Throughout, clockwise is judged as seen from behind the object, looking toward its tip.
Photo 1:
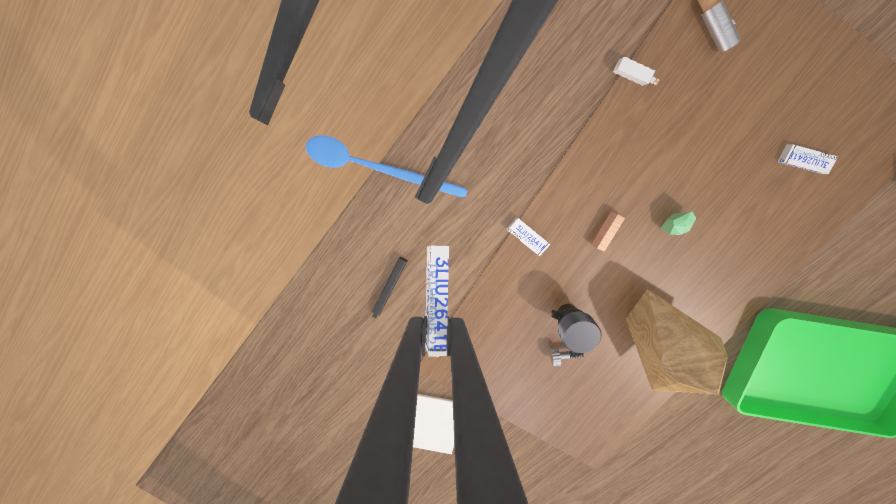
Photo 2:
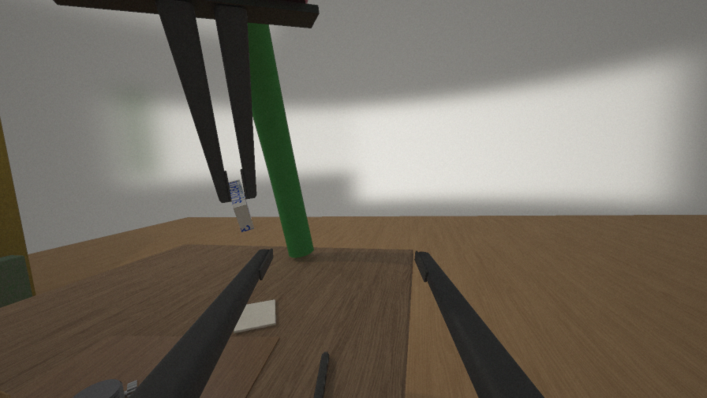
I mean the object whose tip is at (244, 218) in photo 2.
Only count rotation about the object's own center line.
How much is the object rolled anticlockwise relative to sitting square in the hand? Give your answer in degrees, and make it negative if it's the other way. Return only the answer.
-7
